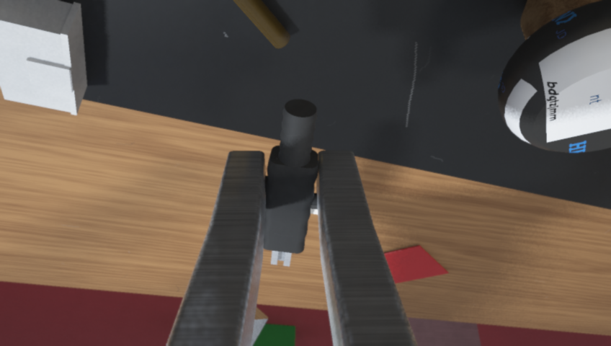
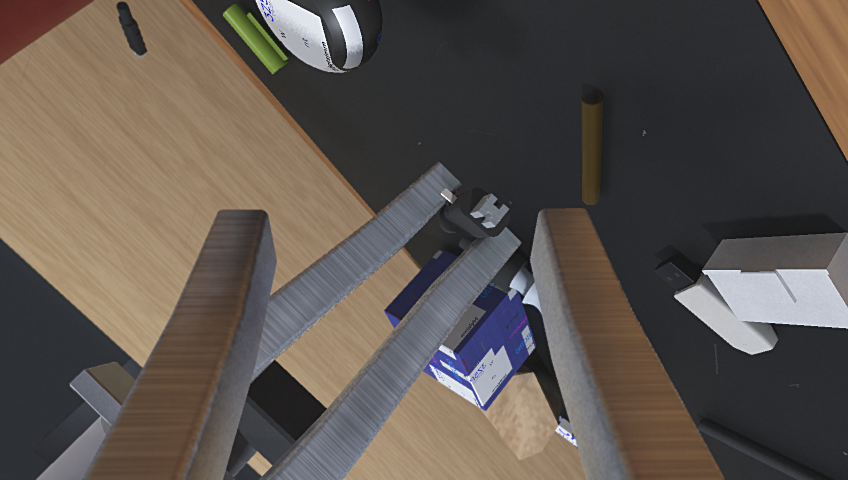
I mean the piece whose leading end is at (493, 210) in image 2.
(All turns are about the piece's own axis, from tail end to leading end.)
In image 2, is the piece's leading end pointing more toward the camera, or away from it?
Toward
